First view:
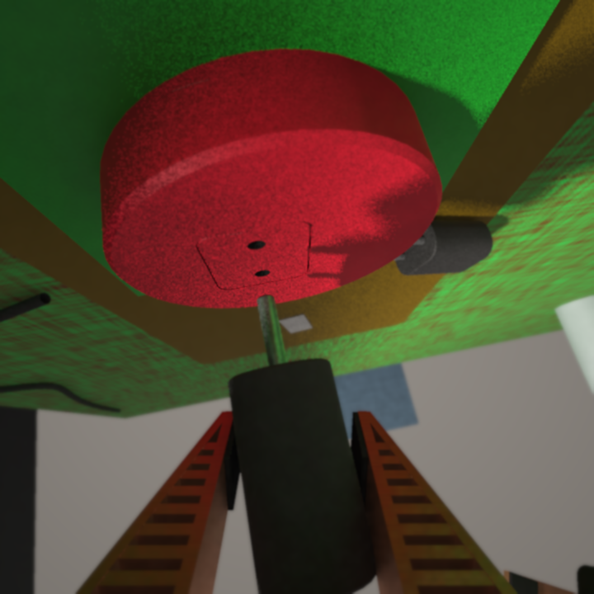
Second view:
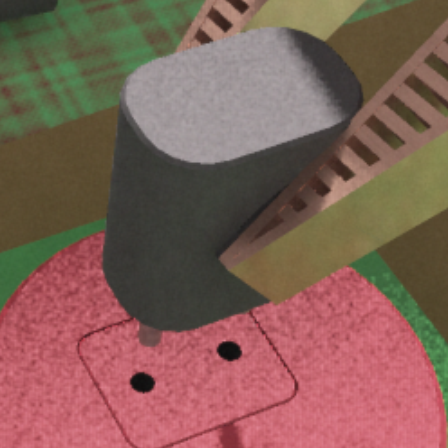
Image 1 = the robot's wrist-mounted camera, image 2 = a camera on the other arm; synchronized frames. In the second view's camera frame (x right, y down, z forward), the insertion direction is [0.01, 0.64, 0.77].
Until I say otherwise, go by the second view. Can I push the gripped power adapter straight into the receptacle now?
Yes. It's lined up and straight, so guide it straight in.
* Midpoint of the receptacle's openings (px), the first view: [259, 260]
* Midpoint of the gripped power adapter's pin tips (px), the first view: [267, 308]
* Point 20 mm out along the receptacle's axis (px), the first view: [272, 328]
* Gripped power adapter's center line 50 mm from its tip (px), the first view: [306, 513]
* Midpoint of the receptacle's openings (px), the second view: [186, 366]
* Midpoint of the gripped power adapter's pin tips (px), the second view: [194, 322]
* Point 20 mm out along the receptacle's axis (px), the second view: [198, 306]
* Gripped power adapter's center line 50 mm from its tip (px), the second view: [232, 140]
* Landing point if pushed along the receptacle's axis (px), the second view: [185, 365]
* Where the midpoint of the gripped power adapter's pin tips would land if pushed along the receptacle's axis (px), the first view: [258, 260]
